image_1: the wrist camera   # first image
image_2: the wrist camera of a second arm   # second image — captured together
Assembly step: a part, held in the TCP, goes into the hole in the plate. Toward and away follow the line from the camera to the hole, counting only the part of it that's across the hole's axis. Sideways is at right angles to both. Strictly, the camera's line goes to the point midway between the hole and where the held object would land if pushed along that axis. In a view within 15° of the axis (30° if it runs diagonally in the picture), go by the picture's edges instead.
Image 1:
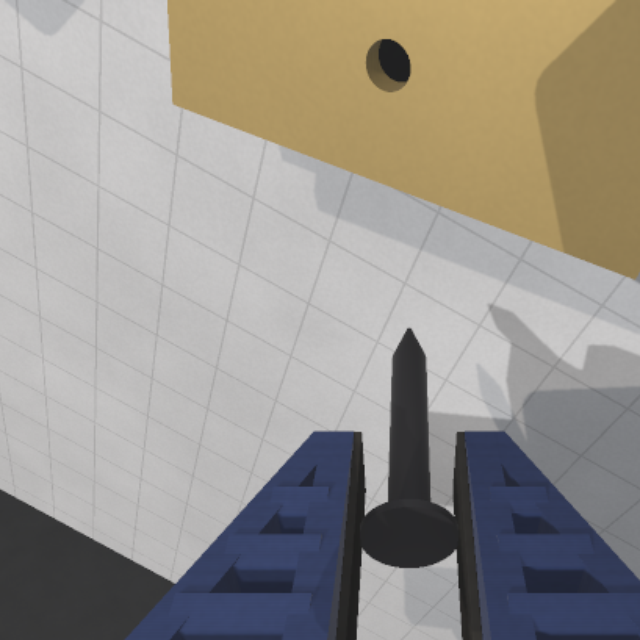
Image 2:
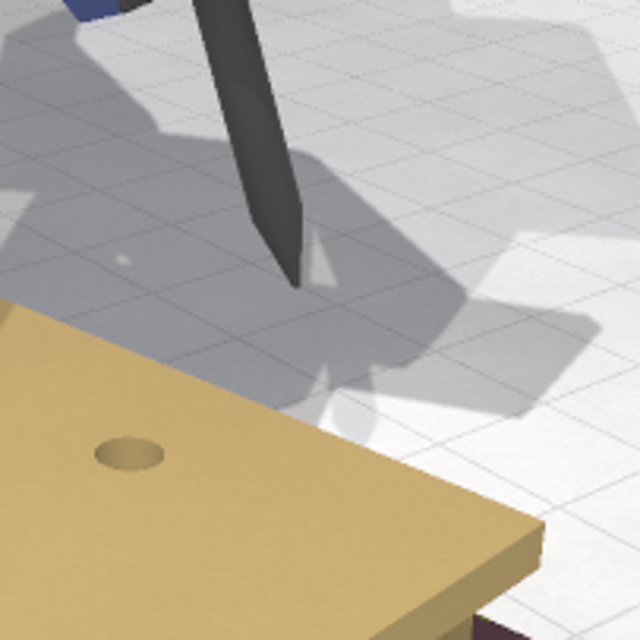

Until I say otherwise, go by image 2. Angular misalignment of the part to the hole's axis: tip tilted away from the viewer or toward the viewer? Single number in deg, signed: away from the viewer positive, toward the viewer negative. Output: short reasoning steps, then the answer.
If it were straight, the part would be seen about 66° from end-on
It's seen about 75° from end-on
Its rear end leans 75 - 66 = 9° away from the viewer, so its tip points toward the viewer
=> -9

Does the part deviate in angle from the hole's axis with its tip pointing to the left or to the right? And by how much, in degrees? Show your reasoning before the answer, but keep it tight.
Tip at x=297, y=287
20 mm back along its center line: x=236, y=62
If it were straight, that would be at x=310, y=61
The difference has a component of 72.9 px to the left
At about 12.3 px/mm, that's 72.9 / 12.3 = 5.9 mm
Its rear end leans asin(5.9 / 20) = 17° that way, so its tip points to the right
=> right, 17°

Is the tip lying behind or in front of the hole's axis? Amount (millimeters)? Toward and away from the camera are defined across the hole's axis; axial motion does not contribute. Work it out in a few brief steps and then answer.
Image 2: tip at x=297, y=287, hole at x=129, y=453
Image 1: tip at x=409, y=329, hole at x=388, y=66
Let g be the gap along the axis, d the offset away from image 2's camera, and s the offset to the right in image 2
s ≈ 12.5 mm
In image 2 it looks 14.5 mm out along the axis: 0.88 g + 0.48 d - 0.02 s = 14.5
In image 1 it looks 28.2 mm across the axis (down is positive): 0.99 d - 0.15 s = 28.2
Solving: g = 0.2 mm, d = 30.4 mm
=> behind, 30.4 mm

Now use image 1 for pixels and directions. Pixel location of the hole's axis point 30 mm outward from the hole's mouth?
x=244, y=174

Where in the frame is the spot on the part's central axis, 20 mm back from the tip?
x=409, y=429

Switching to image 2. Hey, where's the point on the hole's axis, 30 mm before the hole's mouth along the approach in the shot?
x=137, y=52

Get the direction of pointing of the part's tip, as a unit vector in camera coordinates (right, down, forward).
[0.29, 0.93, 0.24]

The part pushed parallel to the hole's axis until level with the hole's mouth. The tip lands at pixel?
x=296, y=290

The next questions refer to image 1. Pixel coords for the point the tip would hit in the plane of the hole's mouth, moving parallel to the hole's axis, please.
x=409, y=328

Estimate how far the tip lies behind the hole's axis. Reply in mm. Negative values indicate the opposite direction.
25.1

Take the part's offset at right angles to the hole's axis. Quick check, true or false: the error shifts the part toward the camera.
False

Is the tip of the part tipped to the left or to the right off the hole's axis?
left

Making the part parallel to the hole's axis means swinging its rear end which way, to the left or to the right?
left
